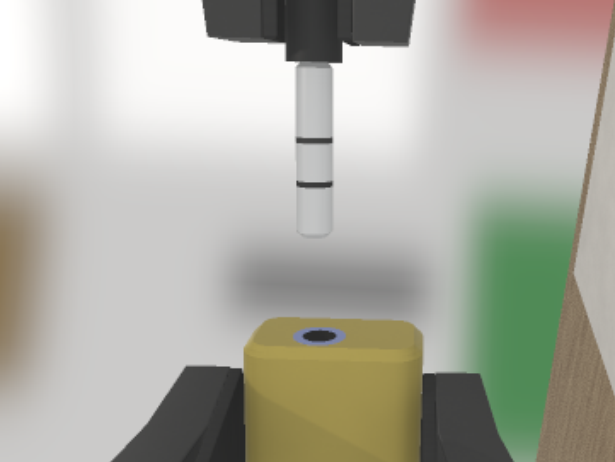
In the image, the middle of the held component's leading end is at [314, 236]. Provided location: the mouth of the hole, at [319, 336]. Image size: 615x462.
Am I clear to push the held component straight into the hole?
Not yet. Shift the held component 0.9 mm right and 8.9 mm farther from the camera. Then push it straight in.
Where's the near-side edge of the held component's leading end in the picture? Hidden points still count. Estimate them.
[314, 238]
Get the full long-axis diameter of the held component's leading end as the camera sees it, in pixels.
25
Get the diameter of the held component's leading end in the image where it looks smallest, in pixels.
5
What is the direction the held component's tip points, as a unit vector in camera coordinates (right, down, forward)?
[-0.02, 0.98, 0.20]
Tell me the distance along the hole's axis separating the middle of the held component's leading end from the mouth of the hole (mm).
21.9
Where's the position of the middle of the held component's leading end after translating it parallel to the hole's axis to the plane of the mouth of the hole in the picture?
[314, 353]
